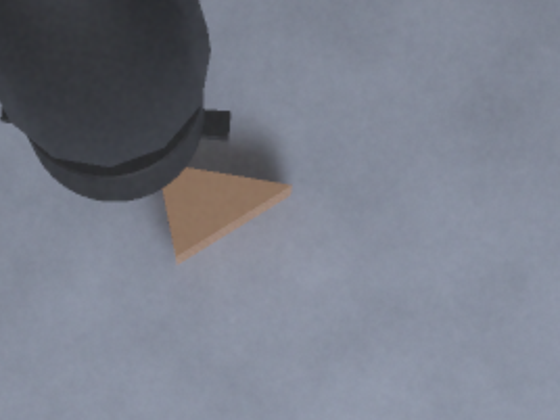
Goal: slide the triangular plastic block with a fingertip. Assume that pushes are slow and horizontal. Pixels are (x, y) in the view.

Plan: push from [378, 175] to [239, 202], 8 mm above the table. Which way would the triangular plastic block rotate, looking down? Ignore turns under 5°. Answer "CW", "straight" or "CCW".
straight
